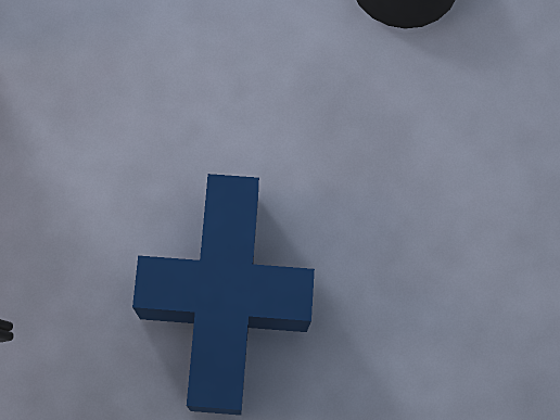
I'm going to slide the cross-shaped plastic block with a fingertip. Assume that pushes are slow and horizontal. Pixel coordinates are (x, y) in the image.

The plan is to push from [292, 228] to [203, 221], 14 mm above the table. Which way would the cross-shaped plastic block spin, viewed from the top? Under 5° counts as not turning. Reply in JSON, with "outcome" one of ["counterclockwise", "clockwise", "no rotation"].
{"outcome": "counterclockwise"}
